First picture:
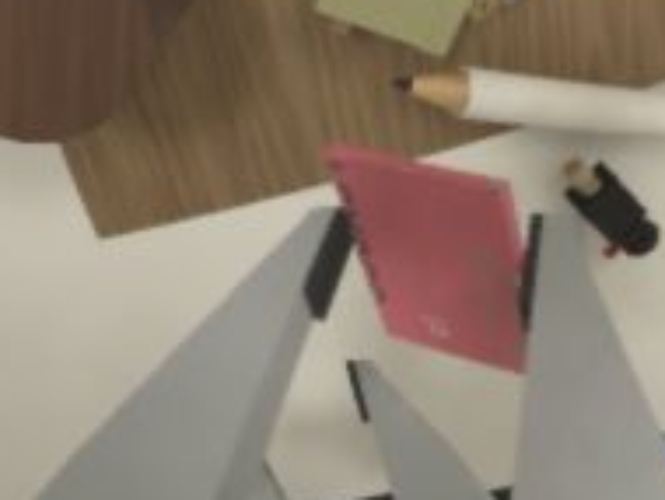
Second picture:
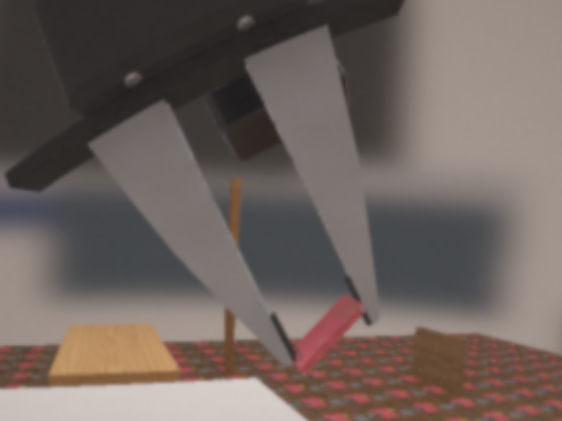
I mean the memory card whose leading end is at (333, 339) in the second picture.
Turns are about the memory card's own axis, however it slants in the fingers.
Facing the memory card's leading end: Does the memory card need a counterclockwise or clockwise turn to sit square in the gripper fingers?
Clockwise
